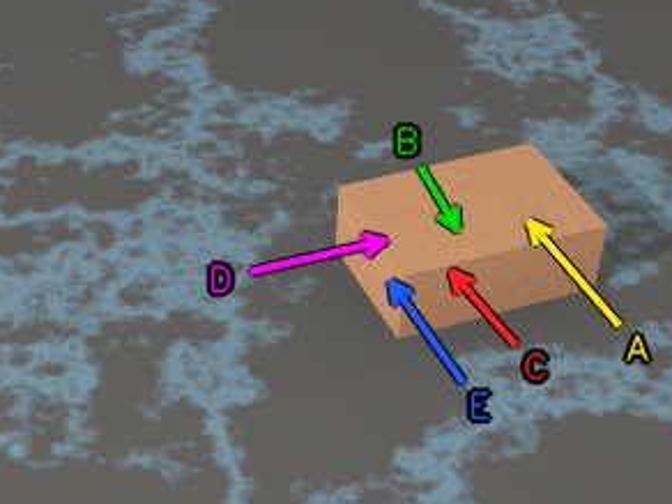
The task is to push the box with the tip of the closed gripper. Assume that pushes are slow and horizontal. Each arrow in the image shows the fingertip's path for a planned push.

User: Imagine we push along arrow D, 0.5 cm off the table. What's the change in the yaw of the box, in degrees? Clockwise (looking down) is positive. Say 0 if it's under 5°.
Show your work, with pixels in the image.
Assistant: The push goes from (252, 271) to (384, 240).
In the image, it goes mostly right.
The center of mass is at (466, 237). Projected to the push's height, it's at (463, 258).
The push's line passes above the center of mass.
Pushing right, above the center of mass, turns it clockwise.
Answer: 27
